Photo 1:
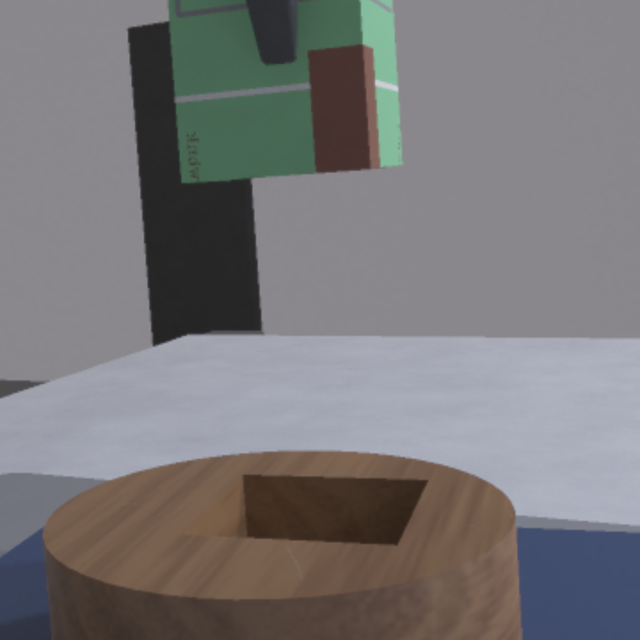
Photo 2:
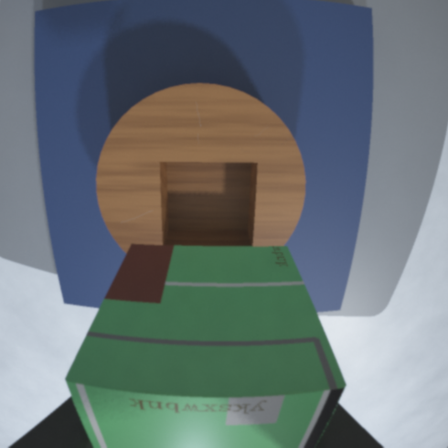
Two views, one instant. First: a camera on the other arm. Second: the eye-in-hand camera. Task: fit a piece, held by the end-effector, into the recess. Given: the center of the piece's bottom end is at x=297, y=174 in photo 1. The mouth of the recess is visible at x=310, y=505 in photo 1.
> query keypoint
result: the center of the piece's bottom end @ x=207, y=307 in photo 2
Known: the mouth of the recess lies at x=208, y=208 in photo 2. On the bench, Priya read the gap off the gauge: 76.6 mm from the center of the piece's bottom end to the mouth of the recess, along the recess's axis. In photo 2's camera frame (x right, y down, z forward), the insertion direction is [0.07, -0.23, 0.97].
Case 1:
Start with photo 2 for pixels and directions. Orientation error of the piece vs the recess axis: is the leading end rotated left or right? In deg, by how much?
0 deg
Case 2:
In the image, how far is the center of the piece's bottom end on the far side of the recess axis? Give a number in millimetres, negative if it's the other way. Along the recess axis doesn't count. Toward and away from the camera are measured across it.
2
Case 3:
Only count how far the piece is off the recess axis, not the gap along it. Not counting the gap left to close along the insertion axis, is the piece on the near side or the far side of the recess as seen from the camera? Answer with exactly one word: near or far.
far
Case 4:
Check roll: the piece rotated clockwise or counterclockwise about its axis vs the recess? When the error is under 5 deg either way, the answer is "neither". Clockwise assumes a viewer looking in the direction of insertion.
neither
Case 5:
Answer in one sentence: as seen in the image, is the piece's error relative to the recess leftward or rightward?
Its error is rightward.
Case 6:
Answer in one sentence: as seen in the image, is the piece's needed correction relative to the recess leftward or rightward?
Its needed correction is leftward.
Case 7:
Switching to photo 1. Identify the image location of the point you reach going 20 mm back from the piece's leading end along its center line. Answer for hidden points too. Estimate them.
x=290, y=85
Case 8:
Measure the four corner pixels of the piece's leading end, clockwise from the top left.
x=181, y=183, x=237, y=177, x=402, y=165, x=370, y=169
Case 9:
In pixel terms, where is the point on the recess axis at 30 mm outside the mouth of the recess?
x=302, y=378
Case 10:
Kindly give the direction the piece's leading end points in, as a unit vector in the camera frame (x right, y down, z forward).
[0.08, 0.99, 0.08]
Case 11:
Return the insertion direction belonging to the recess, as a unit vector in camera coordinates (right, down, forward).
[0.08, 0.99, 0.08]
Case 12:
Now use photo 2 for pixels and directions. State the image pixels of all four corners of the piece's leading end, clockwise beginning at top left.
x=131, y=243, x=286, y=245, x=269, y=354, x=143, y=352
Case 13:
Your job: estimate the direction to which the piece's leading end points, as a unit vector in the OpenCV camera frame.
[0.06, -0.23, 0.97]
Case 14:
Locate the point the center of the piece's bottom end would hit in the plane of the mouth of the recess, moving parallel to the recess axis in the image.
x=209, y=211
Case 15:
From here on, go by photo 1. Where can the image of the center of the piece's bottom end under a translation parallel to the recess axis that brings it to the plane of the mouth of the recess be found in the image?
x=319, y=504
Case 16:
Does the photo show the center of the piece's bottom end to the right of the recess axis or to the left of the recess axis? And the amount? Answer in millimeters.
right, 2 mm
